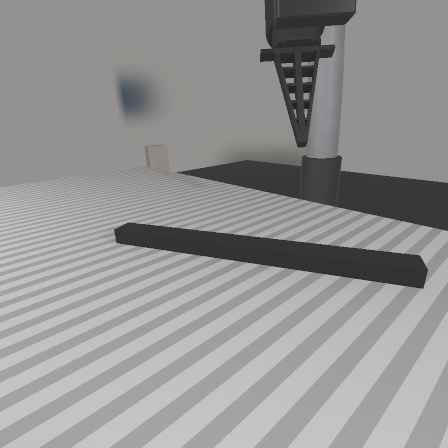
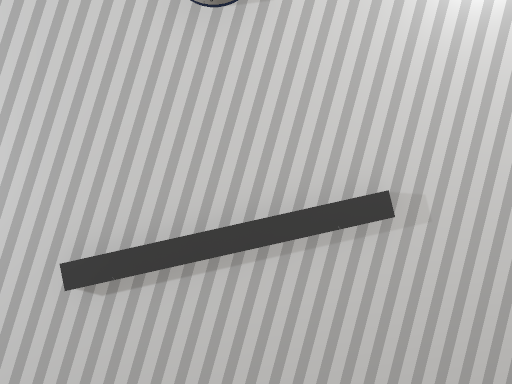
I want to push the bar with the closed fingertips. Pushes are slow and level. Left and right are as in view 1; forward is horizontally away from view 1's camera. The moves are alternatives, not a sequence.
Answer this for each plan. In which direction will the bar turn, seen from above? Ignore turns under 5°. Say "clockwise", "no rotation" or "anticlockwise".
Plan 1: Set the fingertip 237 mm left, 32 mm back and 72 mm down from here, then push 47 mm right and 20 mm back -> no rotation
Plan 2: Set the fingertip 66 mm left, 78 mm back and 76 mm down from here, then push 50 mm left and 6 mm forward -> no rotation
